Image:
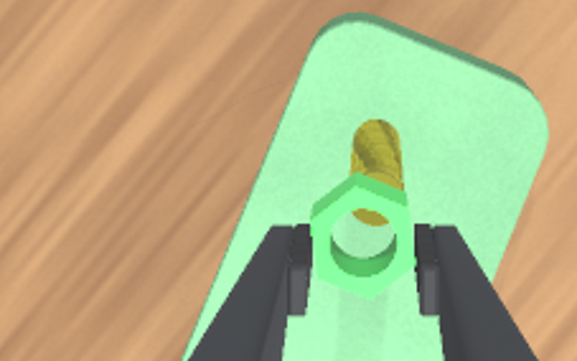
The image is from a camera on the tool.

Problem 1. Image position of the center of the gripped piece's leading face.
(363, 225)
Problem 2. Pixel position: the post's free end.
(376, 198)
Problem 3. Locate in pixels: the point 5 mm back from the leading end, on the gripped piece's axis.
(362, 238)
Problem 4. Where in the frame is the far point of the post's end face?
(375, 226)
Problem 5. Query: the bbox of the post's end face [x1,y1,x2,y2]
[348, 170, 404, 226]
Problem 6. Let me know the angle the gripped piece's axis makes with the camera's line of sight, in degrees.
19°
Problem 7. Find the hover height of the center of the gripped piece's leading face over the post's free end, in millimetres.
2.1 mm
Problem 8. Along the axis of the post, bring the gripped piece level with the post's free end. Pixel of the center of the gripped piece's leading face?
(363, 220)
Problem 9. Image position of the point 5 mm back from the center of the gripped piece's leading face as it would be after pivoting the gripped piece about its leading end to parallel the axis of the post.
(362, 237)
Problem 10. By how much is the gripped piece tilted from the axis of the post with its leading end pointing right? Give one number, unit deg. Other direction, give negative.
-1
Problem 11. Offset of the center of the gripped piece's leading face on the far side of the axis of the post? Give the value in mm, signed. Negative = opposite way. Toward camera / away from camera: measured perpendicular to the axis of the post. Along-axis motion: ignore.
3.0
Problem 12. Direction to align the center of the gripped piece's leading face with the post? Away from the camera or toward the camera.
toward
